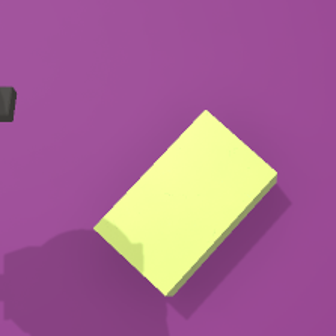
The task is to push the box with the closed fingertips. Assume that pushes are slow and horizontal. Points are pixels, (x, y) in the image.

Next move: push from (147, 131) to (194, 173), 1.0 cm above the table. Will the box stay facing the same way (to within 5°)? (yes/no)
no
